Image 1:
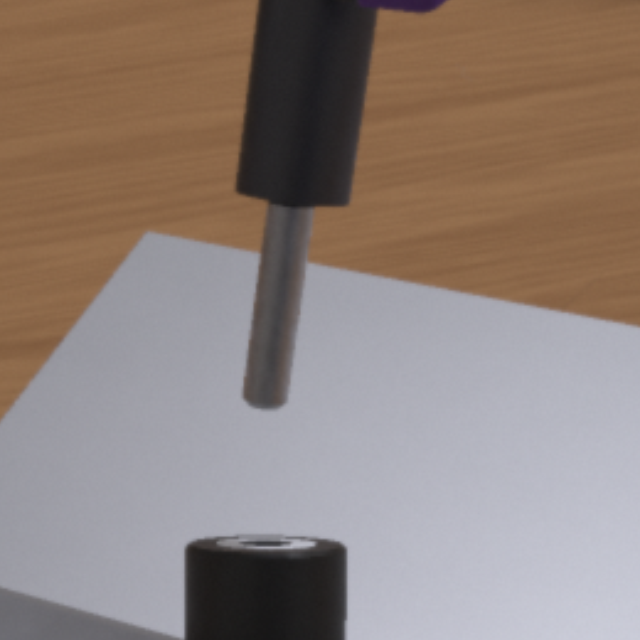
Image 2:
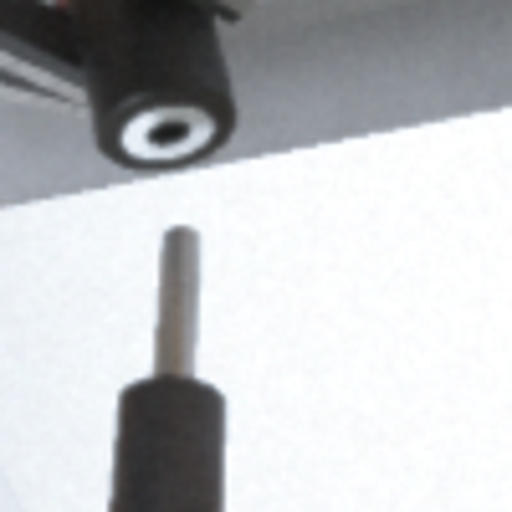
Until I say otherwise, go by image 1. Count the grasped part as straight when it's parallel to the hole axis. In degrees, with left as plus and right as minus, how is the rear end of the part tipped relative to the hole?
-7°

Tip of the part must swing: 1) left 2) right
2

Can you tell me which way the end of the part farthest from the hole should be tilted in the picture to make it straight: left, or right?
Left

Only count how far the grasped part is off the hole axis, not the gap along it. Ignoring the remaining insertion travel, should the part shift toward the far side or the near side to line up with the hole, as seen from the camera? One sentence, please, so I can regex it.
It should shift toward the far side.

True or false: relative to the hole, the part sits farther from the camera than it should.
False

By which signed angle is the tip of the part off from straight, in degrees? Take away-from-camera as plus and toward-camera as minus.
+13°

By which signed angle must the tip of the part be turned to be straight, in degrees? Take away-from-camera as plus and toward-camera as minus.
-13°

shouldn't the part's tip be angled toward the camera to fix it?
yes
